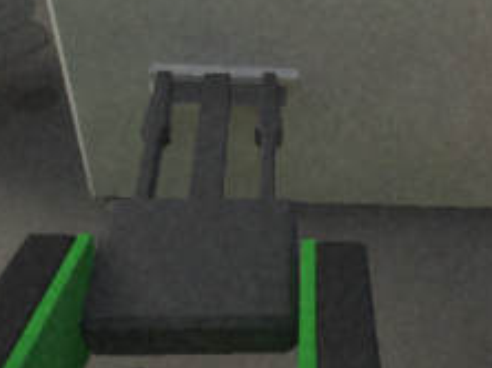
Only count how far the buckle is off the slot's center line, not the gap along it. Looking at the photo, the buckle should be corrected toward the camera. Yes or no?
No

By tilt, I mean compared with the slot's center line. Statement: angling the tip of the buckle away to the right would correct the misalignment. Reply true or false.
true

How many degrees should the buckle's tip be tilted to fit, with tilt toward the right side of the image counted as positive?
2°

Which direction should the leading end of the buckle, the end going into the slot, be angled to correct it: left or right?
right

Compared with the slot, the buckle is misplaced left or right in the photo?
Left

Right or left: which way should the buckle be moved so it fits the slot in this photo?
right

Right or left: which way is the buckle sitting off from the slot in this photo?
left
